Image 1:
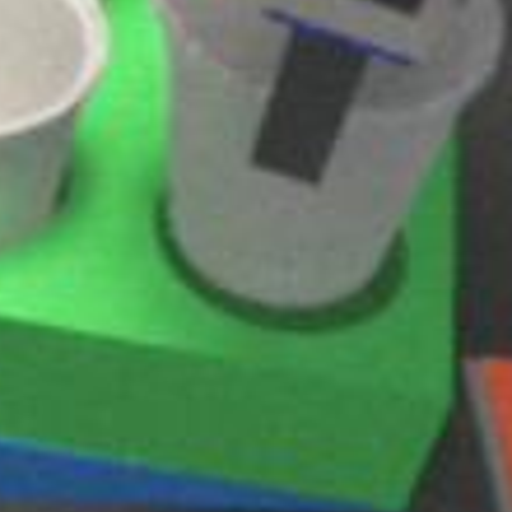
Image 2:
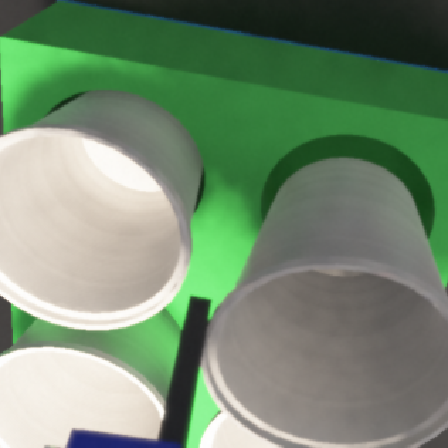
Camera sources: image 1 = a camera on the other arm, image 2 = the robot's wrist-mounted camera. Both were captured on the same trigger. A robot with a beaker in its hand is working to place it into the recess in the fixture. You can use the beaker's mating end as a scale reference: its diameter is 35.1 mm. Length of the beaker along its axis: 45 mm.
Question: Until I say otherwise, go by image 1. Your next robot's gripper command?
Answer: It's lined up and straight, so slide it straight in.
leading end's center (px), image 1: [278, 223]
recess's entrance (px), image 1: [283, 235]
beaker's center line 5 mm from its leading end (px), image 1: [283, 201]
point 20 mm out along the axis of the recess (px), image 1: [308, 141]
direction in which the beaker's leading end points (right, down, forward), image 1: [-0.21, 0.54, 0.81]
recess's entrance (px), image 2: [347, 212]
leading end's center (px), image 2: [344, 220]
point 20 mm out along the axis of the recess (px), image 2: [343, 264]
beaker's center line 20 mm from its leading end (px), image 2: [341, 276]
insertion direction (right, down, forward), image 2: [0.08, -0.41, 0.91]
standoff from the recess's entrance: 2 mm
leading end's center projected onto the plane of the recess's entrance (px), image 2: [344, 216]
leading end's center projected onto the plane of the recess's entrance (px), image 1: [276, 232]
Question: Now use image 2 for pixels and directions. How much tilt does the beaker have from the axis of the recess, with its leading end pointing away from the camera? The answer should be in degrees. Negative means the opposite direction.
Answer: -2
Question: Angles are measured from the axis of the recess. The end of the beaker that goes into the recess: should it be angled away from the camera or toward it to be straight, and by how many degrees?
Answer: Away from the camera, 2°
